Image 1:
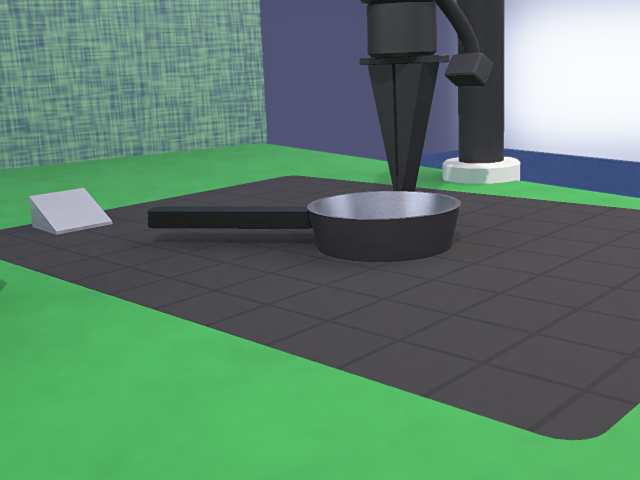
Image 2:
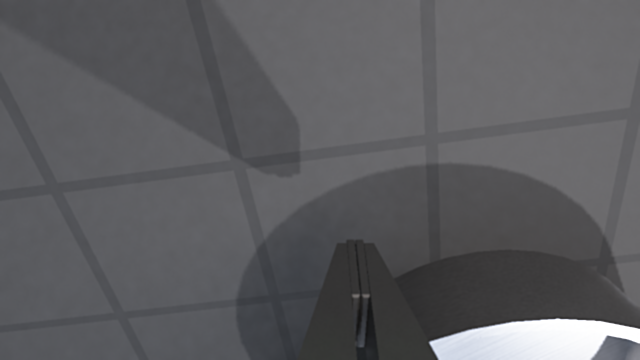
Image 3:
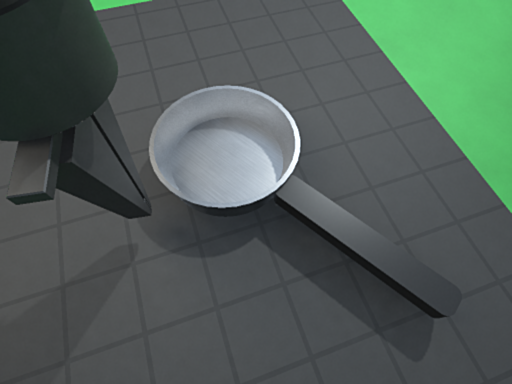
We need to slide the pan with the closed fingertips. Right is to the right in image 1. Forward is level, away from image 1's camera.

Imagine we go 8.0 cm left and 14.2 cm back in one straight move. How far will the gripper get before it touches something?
About 1.6 cm
